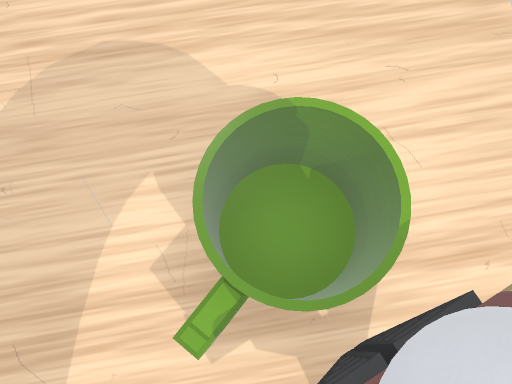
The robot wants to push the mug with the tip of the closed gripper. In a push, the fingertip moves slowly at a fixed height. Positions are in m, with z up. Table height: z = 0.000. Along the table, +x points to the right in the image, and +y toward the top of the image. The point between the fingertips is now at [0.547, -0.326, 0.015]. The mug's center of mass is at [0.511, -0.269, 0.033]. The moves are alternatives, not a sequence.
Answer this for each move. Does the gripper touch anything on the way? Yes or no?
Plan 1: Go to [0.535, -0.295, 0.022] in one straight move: Yes
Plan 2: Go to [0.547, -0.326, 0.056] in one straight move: No
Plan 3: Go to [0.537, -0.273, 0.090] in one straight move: Yes
